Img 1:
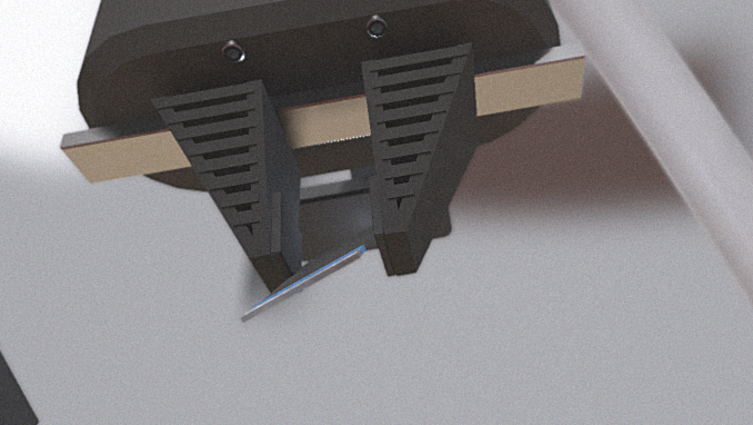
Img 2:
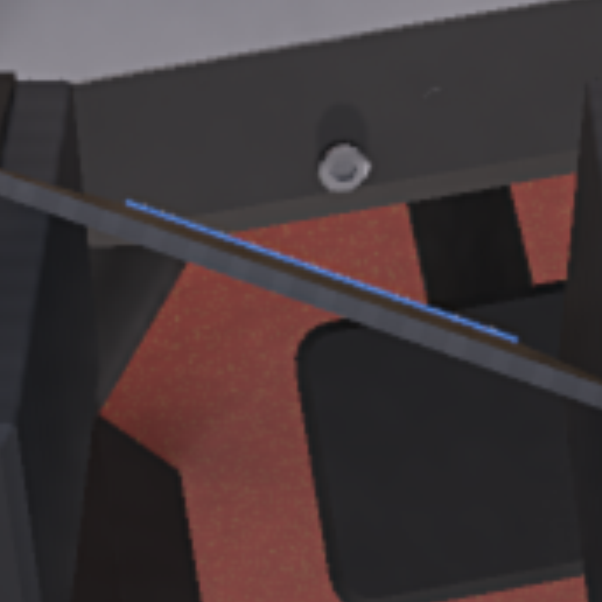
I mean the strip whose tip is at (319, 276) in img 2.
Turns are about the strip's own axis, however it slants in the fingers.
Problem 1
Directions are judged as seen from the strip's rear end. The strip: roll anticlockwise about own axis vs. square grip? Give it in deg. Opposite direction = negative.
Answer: -19

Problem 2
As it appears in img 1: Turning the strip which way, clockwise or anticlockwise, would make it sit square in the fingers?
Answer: clockwise

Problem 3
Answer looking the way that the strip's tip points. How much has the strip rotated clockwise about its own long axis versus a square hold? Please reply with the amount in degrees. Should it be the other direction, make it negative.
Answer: 19

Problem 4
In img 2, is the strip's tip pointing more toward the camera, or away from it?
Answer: away

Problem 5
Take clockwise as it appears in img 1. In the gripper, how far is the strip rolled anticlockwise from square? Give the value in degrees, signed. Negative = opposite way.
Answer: 19
